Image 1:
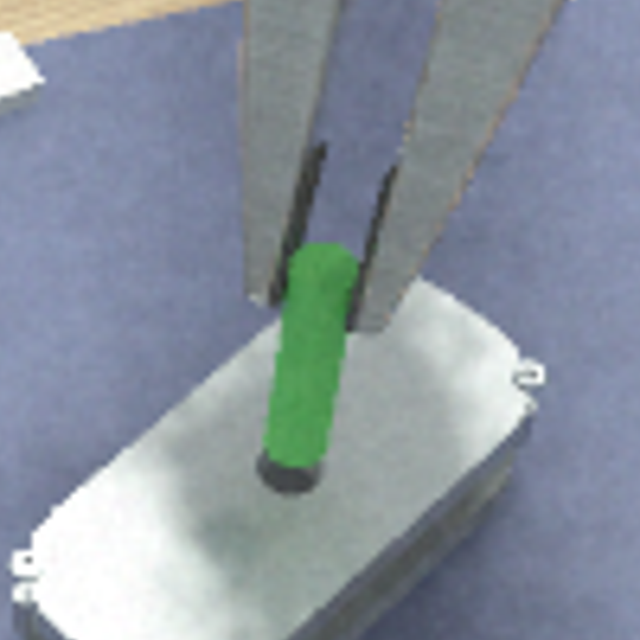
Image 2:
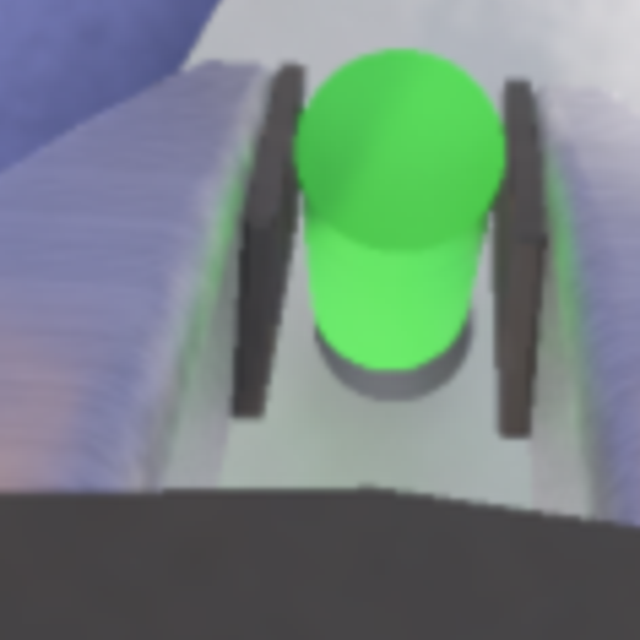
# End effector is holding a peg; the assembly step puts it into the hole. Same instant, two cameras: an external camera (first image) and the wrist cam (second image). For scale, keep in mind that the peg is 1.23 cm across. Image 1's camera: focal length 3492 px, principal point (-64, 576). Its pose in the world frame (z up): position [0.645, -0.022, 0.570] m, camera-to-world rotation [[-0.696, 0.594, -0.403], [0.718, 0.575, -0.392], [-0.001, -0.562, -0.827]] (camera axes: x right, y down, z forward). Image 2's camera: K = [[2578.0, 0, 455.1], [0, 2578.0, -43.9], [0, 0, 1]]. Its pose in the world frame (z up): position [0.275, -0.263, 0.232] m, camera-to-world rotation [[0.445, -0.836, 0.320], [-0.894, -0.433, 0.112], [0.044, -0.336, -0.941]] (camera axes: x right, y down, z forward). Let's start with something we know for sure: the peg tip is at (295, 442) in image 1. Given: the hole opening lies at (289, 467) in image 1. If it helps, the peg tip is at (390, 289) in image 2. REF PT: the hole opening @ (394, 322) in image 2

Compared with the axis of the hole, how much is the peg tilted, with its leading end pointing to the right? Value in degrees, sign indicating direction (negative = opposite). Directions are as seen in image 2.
0.5
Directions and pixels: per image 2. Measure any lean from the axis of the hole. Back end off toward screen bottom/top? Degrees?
Toward screen bottom, 2.8°
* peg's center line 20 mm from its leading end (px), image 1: (307, 374)
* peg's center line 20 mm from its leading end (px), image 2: (393, 242)
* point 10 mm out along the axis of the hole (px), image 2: (397, 295)
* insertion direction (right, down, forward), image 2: [-0.04, 0.34, 0.94]
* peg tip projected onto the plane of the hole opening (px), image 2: (387, 314)
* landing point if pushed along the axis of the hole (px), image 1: (291, 471)
